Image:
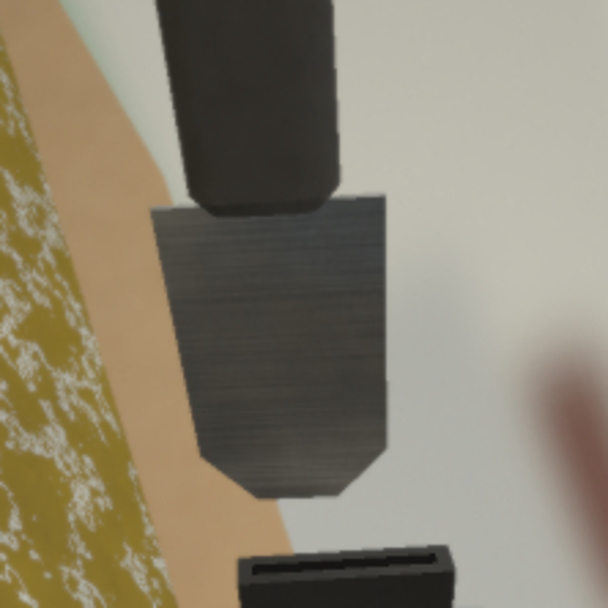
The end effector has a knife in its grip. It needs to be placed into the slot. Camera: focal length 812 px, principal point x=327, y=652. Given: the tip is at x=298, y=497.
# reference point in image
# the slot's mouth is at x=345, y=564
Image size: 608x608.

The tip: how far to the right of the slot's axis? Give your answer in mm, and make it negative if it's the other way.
-6.6

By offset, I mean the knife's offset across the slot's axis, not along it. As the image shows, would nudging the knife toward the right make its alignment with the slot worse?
No

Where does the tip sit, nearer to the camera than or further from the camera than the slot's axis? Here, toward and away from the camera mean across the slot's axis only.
Further

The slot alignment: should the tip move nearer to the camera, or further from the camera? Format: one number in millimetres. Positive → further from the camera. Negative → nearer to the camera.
-4.9

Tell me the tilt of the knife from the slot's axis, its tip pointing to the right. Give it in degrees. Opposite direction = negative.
2

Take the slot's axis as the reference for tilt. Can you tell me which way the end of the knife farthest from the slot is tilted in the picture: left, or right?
Left

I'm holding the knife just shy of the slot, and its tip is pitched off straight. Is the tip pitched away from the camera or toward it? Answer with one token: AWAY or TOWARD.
AWAY

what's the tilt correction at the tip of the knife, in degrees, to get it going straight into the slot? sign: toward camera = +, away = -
+7°

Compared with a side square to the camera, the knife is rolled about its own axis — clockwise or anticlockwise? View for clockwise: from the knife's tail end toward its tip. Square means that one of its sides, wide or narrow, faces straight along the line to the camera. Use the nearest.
Clockwise

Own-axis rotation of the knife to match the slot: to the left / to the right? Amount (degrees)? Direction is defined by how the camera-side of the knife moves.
Right, 5°

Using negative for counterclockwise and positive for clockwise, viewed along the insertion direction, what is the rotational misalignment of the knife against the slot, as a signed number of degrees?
+5°
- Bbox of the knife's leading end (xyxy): [258, 494, 338, 499]
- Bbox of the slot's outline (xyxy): [252, 553, 438, 574]
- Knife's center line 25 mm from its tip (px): x=280, y=332
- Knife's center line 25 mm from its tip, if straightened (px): x=287, y=322
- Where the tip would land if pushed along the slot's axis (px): x=301, y=547
